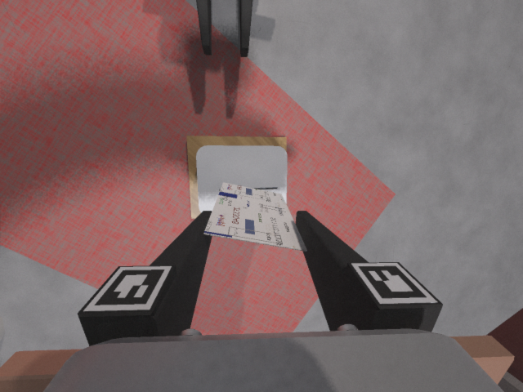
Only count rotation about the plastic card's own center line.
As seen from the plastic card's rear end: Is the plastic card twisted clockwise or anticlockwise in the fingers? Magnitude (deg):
Clockwise, 12°
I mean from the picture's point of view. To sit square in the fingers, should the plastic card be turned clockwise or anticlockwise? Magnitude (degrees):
Anticlockwise, 12°
